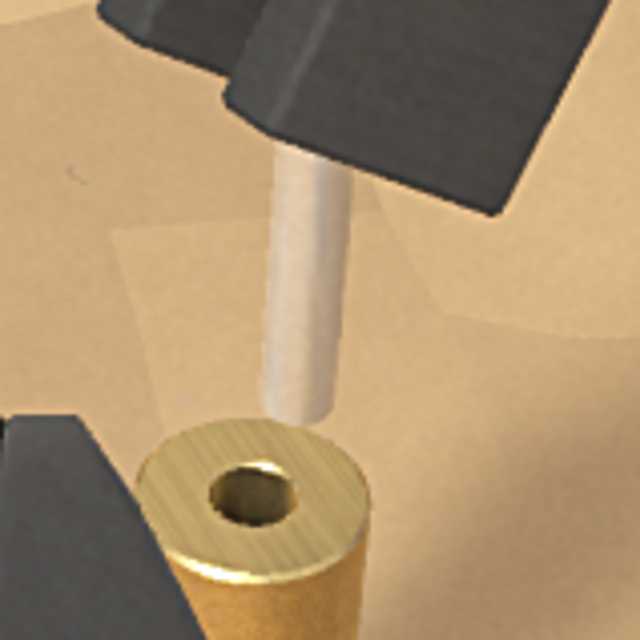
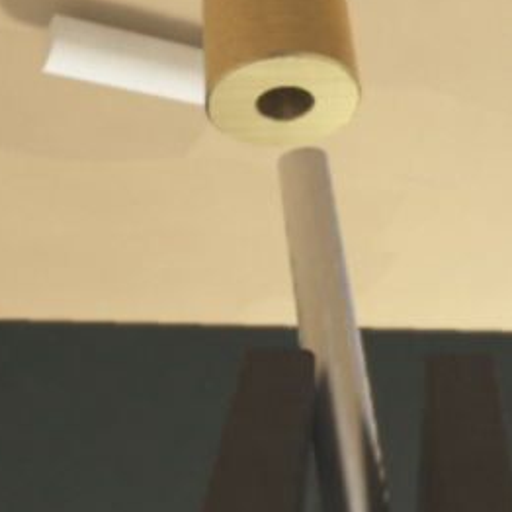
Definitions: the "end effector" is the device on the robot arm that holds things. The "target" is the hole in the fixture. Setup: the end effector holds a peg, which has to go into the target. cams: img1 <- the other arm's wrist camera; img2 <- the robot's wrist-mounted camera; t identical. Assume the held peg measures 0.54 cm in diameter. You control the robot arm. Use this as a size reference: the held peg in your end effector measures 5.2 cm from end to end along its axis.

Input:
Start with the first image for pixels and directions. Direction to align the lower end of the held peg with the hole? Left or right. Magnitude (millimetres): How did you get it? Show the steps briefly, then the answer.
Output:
Tip at (297, 399), hole at (252, 494)
Gap along the axis ≈ 9.2 mm
Pushed straight in, it lands at (289, 494)
Its miss has a component of 36.5 px right
Scale that way ≈ 13.86 px/mm
Offset = 36.5 / 13.86 = 2.6 mm
Final answer: left, 2.6 mm
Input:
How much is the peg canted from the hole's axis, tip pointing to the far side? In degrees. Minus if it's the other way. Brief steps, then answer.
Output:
If it were straight, the peg would be seen about 49° from end-on
It's seen about 46° from end-on
Its back end leans 49 - 46 = 3° to the near side, so its tip points to the far side
Final answer: 3
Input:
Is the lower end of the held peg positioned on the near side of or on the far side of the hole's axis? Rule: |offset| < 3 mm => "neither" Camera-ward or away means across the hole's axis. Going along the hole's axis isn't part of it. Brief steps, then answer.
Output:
The first image: tip at (297, 399), hole at (252, 494)
The second image: tip at (302, 161), hole at (284, 104)
Let g be the gap along the axis, d the offset away from the first image's camera, and s the offset to the right in the first image
s ≈ 2.6 mm
In the first image it looks 6.9 mm out along the axis: 0.73 g + 0.69 d - 0.01 s = 6.9
In the second image it looks 6.0 mm out along the axis: 0.8 g - 0.34 d - 0.49 s = 6.0
Solving: g = 9.2 mm, d = 0.3 mm
Final answer: neither
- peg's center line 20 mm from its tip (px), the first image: (314, 180)
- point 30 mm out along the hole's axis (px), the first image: (276, 161)
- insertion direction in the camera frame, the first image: [-0.02, 0.73, 0.68]
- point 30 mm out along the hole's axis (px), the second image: (309, 370)
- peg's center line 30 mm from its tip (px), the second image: (349, 468)
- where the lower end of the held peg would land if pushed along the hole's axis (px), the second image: (295, 90)
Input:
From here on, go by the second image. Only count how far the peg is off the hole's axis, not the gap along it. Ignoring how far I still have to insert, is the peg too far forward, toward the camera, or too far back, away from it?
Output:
It's too far forward.
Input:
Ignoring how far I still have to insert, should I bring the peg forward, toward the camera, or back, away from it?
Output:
I should bring it back.
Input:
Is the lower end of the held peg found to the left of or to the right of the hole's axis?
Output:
right
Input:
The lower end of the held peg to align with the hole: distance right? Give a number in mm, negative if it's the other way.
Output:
-1.3
